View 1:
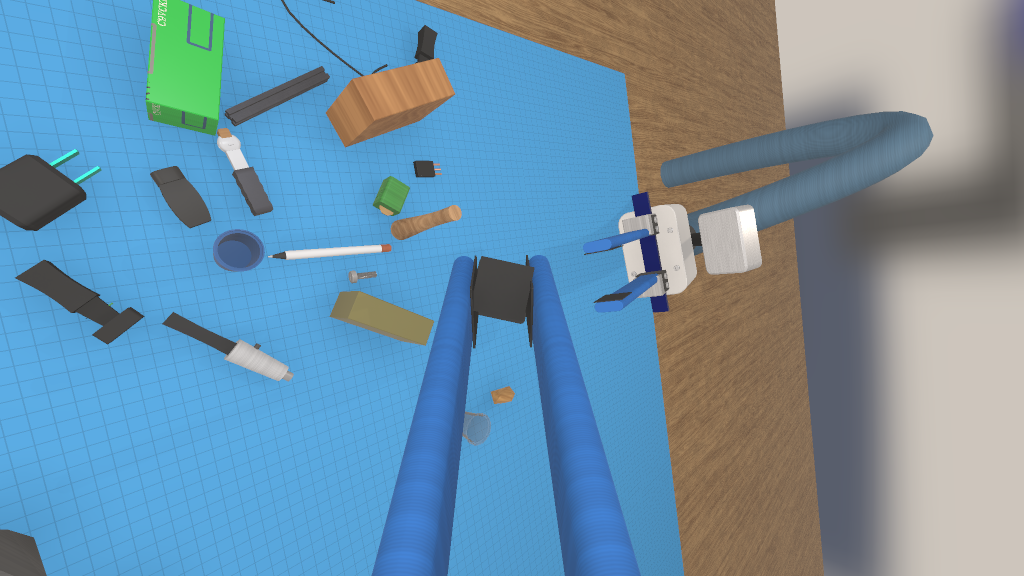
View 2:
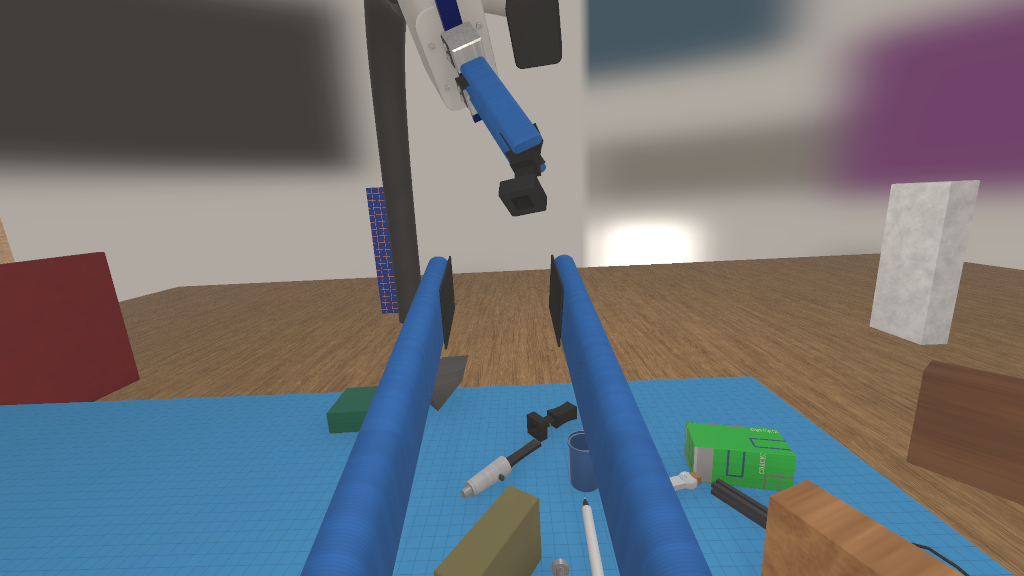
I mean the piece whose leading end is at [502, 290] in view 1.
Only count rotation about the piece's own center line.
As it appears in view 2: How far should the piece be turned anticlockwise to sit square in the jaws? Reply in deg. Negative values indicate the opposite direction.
-13.1
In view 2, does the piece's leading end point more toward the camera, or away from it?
toward
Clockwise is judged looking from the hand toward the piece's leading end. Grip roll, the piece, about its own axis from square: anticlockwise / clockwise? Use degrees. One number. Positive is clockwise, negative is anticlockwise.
13.1
